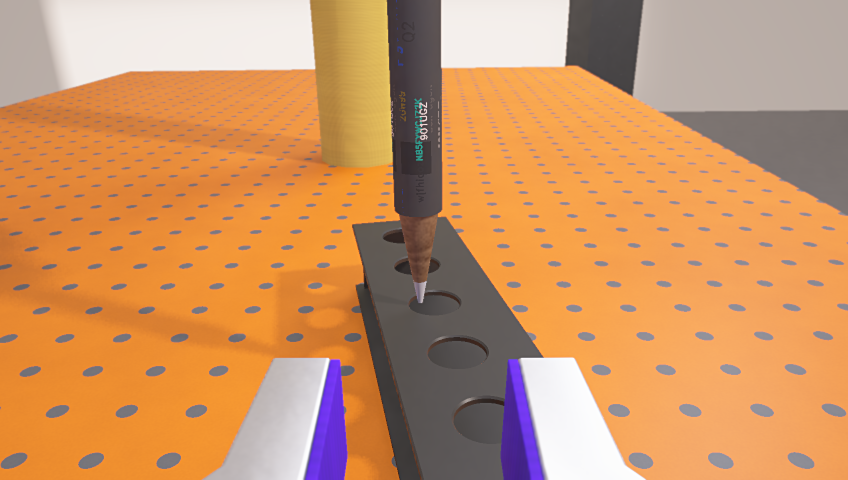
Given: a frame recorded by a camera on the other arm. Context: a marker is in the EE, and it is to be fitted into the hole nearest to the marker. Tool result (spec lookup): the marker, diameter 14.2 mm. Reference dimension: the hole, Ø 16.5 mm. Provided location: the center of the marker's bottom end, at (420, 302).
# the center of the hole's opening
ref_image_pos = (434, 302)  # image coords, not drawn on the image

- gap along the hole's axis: 1.5 mm
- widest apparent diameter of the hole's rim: 51 px
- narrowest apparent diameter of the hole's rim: 24 px

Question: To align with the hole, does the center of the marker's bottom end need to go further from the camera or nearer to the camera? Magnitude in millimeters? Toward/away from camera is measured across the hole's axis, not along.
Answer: 2.6 mm further

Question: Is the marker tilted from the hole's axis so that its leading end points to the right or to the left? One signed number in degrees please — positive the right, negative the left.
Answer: 0
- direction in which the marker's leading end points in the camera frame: [0.02, 0.92, 0.38]
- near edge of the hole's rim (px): (434, 314)
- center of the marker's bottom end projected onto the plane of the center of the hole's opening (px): (420, 306)
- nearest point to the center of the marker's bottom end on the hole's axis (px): (434, 297)
